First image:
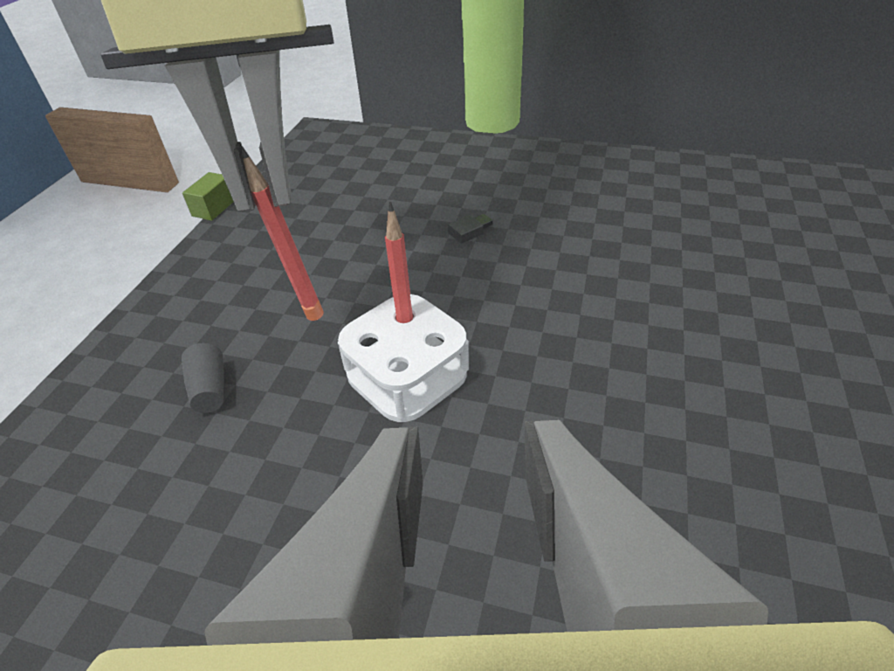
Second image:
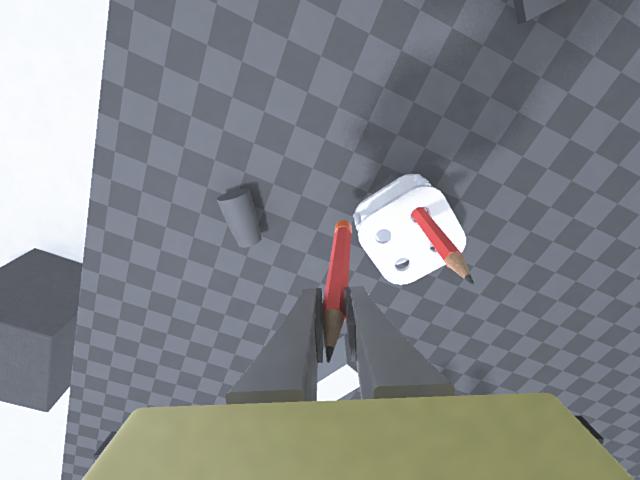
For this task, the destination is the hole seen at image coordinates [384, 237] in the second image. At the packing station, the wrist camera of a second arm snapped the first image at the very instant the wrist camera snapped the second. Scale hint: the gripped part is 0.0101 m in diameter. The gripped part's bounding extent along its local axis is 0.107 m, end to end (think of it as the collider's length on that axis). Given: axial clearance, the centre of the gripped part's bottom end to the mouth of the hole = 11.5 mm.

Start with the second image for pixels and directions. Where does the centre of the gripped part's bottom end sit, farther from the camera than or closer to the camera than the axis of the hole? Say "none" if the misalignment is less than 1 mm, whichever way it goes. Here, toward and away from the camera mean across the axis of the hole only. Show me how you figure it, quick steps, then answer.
The second image: leading end at [343, 226], hole at [384, 237]
The first image: leading end at [315, 315], hole at [368, 338]
Let g be the gap along the axis, d the offset away from the second image's camera, and s the offset to the right in the second image
s ≈ -23.2 mm
In the second image it looks -15.6 mm out along the axis: 0.47 g + 0.88 d + 0.1 s = -15.6
In the first image it looks 18.9 mm out along the axis: 0.72 g - 0.68 d + 0.16 s = 18.9
Solving: g = 11.4 mm, d = -21.2 mm
So: Closer
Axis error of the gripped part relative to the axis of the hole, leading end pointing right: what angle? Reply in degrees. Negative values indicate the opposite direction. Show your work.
Leading end at [343, 226]
50 mm back along its center line: [338, 268]
If it were straight, that would be at [350, 267]
The difference has a component of 10.9 px left
At about 2.05 px/mm, that's 10.9 / 2.05 = 5.3 mm
Its back end leans asin(5.3 / 50) = 6° that way, so its leading end points right
So: +6
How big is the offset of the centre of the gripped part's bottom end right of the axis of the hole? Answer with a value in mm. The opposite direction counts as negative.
-23.2
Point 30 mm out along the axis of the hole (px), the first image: [361, 299]
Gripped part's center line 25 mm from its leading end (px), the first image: [301, 283]
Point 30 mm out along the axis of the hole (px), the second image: [393, 258]
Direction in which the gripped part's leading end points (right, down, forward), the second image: [0.11, -0.45, 0.89]
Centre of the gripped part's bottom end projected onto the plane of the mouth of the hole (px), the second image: [342, 219]
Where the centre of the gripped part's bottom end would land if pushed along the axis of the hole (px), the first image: [319, 329]
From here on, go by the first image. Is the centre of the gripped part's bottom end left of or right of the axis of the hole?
Left
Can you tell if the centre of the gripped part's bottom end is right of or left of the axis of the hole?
Left
